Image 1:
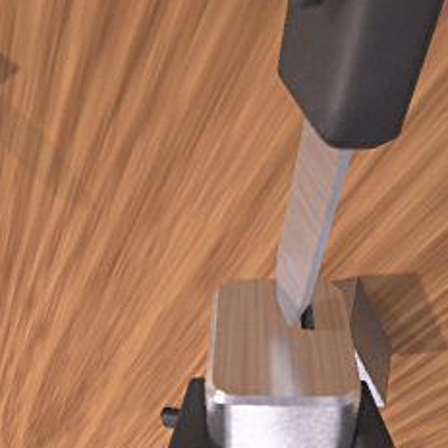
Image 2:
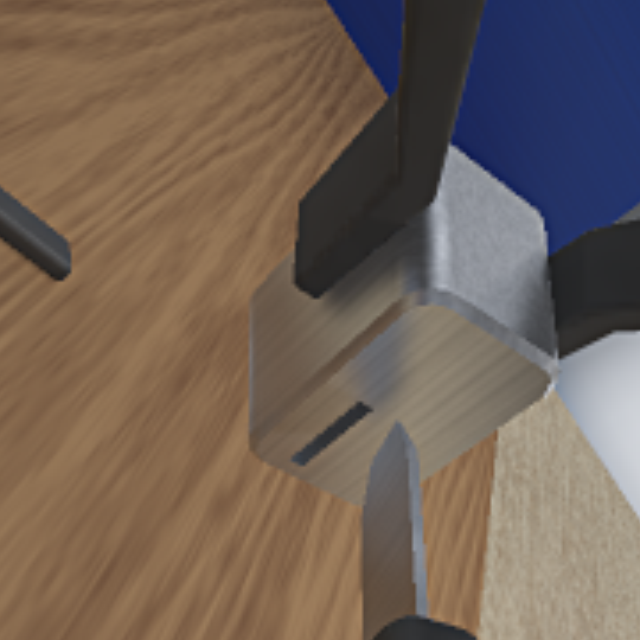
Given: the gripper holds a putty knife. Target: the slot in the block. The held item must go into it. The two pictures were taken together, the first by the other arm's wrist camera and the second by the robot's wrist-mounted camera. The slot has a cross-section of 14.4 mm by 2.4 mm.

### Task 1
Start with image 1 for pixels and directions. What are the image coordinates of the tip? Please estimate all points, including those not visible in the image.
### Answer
(284, 312)
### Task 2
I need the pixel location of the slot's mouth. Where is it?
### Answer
(305, 306)
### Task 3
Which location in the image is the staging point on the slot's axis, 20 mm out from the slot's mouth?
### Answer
(314, 204)
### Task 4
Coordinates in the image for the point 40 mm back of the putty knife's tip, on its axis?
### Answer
(340, 76)
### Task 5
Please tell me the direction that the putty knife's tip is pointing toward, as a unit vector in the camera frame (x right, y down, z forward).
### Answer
[-0.11, 0.65, 0.75]
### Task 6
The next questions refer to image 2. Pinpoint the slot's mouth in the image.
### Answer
(329, 435)
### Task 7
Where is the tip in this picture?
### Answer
(385, 442)
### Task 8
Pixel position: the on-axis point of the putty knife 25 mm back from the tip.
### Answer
(392, 596)
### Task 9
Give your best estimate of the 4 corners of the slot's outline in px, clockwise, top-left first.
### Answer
(288, 459), (359, 401), (373, 409), (302, 466)
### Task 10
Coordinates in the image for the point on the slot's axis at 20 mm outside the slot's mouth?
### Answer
(332, 571)
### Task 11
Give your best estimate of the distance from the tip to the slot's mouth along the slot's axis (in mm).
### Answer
3 mm
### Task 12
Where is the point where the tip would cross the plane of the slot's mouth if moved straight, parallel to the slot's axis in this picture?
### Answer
(385, 424)
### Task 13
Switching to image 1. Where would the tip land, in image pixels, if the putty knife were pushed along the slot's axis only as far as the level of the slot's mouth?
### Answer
(283, 324)
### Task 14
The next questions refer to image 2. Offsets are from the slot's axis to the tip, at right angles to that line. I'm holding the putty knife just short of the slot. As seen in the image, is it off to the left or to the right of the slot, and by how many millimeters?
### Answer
To the right, 7 mm
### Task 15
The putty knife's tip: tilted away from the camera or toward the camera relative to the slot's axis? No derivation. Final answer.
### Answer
away
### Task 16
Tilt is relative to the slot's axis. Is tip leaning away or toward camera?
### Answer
away
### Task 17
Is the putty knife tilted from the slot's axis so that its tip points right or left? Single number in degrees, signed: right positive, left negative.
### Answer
0
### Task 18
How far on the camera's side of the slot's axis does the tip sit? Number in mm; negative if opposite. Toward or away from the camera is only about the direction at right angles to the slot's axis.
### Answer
1
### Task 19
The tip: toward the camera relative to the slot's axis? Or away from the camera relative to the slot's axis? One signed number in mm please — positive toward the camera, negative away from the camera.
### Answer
1
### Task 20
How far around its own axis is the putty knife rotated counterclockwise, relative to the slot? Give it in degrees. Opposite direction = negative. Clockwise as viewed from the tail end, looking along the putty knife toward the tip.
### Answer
16
